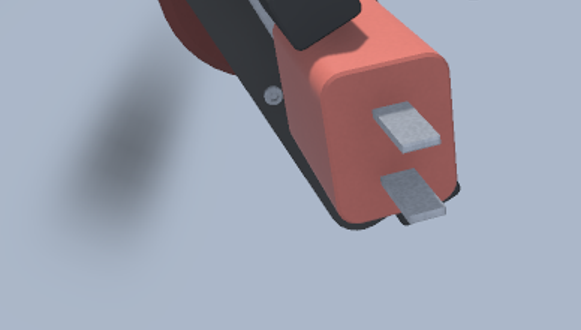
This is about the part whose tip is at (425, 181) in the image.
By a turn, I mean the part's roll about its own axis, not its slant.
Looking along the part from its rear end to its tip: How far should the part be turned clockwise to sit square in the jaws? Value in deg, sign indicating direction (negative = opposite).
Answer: 21
